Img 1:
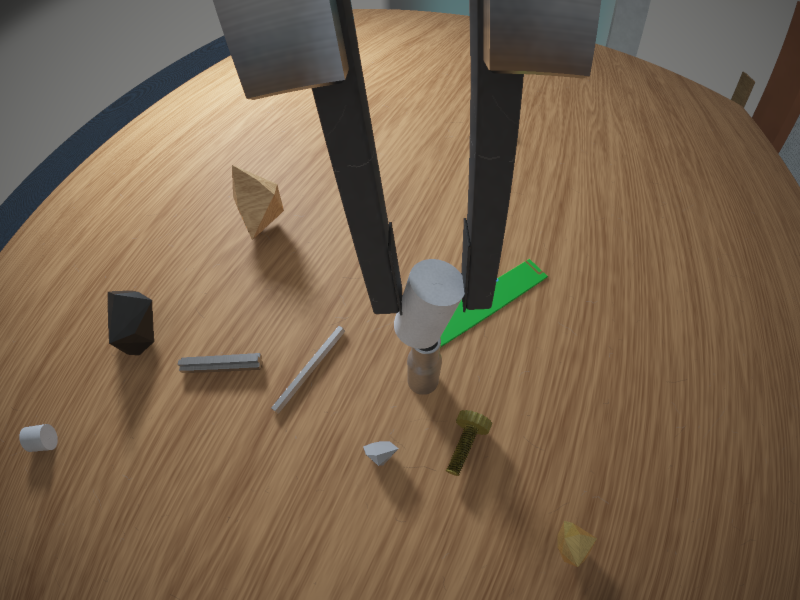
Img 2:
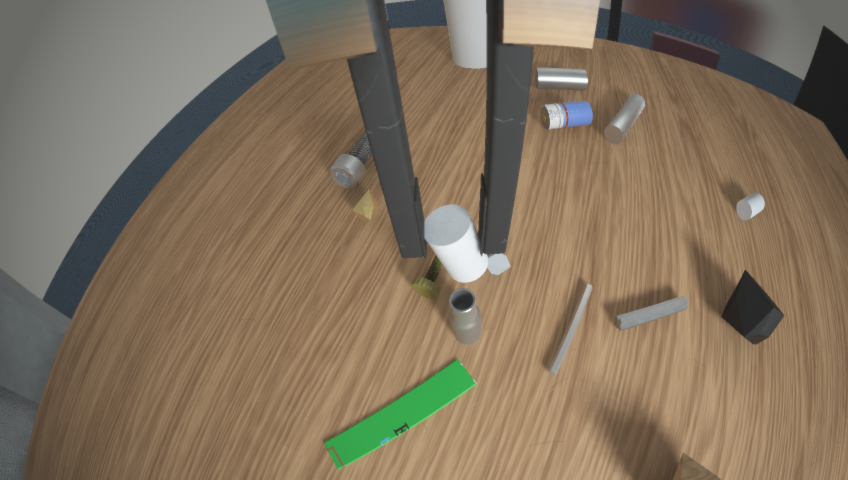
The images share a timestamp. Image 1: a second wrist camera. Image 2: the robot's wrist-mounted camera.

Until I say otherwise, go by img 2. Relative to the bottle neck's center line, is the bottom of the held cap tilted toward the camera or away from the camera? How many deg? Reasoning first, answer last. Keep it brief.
Bottom at (467, 263)
30 mm back along its center line: (446, 226)
If it were straight, that would be at (462, 223)
The difference has a component of 1.0 px away from the camera
At about 2.02 px/mm, that's 1.0 / 2.02 = 0.5 mm
Its tail end leans asin(0.5 / 30) = 1° that way, so its bottom points toward the camera
So: toward, 1°

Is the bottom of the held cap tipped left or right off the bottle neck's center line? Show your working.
Bottom at (467, 263)
30 mm back along its center line: (446, 226)
If it were straight, that would be at (462, 223)
The difference has a component of 15.7 px left
At about 2.57 px/mm, that's 15.7 / 2.57 = 6.1 mm
Its tail end leans asin(6.1 / 30) = 12° that way, so its bottom points right
So: right

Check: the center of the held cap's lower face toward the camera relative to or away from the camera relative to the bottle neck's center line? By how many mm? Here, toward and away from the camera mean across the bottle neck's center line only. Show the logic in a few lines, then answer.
Img 2: bottom at (467, 263), bottle neck at (462, 299)
Img 1: bottom at (417, 327), bottle neck at (426, 340)
Let g be the gap along the axis, d the offset away from img 2's camera, and s the offset to the right in img 2
s ≈ 5.0 mm
In img 2 it looks 16.1 mm out along the axis: 0.42 g + 0.91 d - 0.03 s = 16.1
In img 1 it looks 5.1 mm out along the axis: 0.47 g - 0.87 d - 0.15 s = 5.1
Solving: g = 24.5 mm, d = 6.5 mm
So: away, 6.5 mm

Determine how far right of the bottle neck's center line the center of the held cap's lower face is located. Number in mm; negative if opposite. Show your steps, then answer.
Bottom at (467, 263), bottle neck at (462, 299)
Gap along the axis ≈ 24.4 mm
Pushed straight on, it lands at (470, 287)
Its miss has a component of 9.6 px right
Scale that way ≈ 1.91 px/mm
Offset = 9.6 / 1.91 = 5.0 mm
So: 5.0
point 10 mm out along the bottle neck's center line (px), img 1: (427, 329)
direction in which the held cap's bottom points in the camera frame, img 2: [0.37, 0.53, 0.76]
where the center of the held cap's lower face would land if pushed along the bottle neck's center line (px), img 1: (416, 353)
